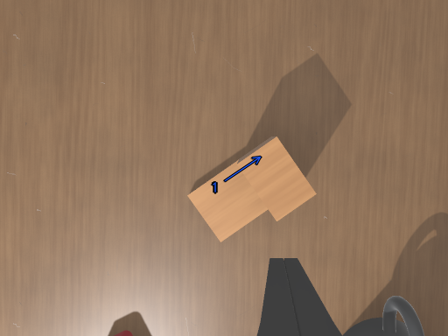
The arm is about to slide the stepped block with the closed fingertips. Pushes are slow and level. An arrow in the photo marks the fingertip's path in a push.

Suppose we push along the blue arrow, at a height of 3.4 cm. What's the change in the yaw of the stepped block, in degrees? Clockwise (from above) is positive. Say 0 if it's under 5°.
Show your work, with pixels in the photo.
The push goes from [224, 180] to [260, 157].
In the photo, it goes mostly right.
The center of mass is at [263, 180].
The push's line passes above the center of mass.
Pushing right, above the center of mass, turns it clockwise.
Answer: 27
